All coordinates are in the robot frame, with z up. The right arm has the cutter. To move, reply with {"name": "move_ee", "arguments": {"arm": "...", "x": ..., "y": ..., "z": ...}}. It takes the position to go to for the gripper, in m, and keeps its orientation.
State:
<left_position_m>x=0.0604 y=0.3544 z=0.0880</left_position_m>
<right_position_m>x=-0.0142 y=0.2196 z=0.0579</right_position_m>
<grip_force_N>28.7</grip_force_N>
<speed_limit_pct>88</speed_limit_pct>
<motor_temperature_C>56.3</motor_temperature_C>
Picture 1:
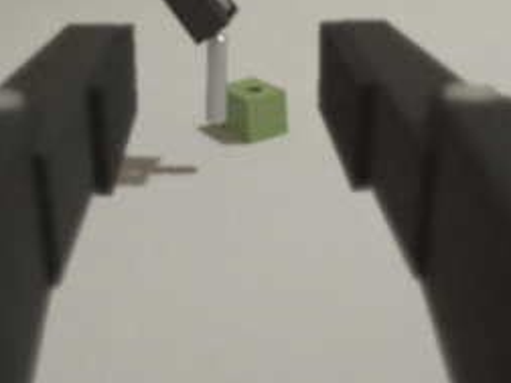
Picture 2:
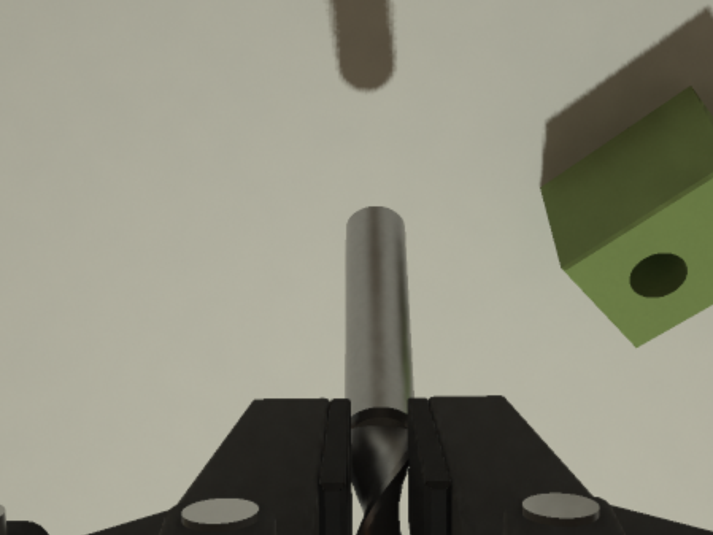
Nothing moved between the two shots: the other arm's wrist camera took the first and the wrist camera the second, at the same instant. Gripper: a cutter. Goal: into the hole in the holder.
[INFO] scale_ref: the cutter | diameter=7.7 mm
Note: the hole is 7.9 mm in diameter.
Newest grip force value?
28.7 N
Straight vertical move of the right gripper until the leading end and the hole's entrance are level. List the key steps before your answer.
Now at x=-0.0142 y=0.2196 z=0.0579
Move by x=0.0000 y=0.0000 z=-0.0004
x: -0.0142 + 0.0000 = -0.0142
y: 0.2196 + 0.0000 = 0.2196
z: 0.0579 - 0.0004 = 0.0575
Answer: {"name": "move_ee", "arguments": {"arm": "right", "x": -0.0142, "y": 0.2196, "z": 0.0575}}
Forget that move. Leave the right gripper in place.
{"name": "move_ee", "arguments": {"arm": "right", "x": -0.0142, "y": 0.2196, "z": 0.0579}}
